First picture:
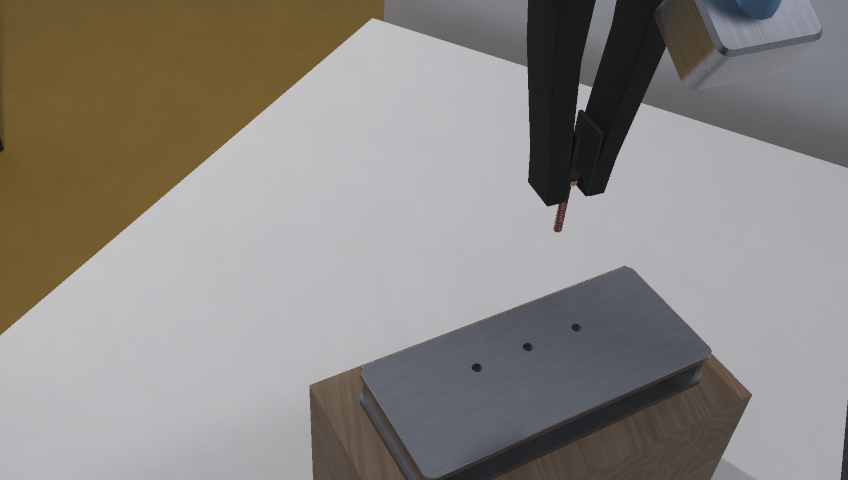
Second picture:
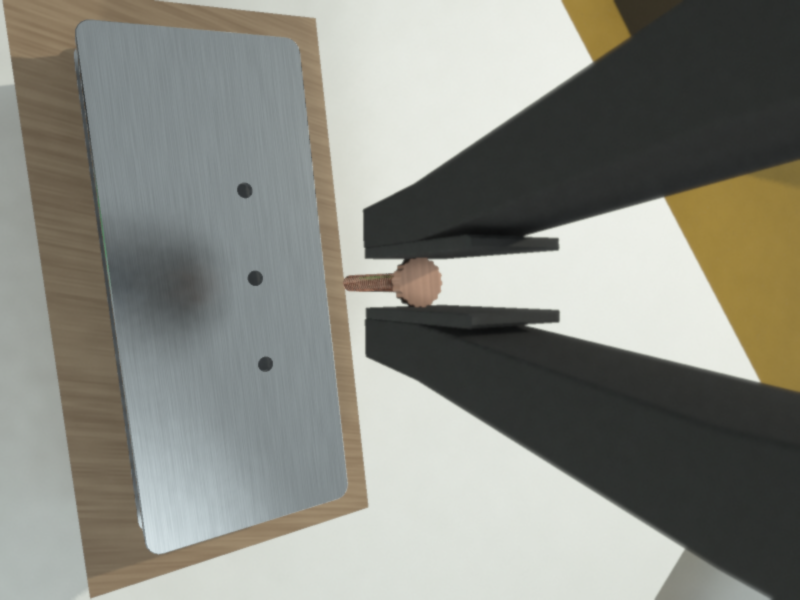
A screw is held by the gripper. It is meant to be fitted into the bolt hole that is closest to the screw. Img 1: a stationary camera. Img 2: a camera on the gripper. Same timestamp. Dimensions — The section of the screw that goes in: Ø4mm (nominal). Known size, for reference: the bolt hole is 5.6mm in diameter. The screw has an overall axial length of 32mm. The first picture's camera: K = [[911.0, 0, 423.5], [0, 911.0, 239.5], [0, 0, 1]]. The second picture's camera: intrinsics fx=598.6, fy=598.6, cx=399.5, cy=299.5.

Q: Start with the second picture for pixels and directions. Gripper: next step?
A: Shift the screw 2 mm up in the image. Then push it straight in.
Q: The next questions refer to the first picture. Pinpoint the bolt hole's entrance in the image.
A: (528, 347)
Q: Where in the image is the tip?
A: (557, 230)
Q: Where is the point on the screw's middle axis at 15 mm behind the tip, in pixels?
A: (562, 205)
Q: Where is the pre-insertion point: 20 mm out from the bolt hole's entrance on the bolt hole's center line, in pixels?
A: (533, 321)
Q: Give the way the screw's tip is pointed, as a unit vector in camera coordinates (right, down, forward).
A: [-0.06, 0.73, 0.68]
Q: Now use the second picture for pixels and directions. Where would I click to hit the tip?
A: (350, 283)
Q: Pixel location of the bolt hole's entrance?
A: (255, 278)
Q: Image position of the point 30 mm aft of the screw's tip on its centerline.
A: (415, 282)
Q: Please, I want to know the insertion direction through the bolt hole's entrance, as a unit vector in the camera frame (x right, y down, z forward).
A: [-0.49, -0.02, 0.87]
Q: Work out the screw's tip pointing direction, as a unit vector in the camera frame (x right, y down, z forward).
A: [-0.49, -0.02, 0.87]
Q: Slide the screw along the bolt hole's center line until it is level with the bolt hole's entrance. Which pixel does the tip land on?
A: (254, 284)
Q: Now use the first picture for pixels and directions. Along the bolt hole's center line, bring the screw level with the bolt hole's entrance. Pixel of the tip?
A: (532, 346)
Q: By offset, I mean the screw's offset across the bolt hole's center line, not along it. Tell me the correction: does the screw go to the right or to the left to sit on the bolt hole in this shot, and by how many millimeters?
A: To the left, 2 millimeters
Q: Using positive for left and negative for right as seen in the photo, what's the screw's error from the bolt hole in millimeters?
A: -2 mm
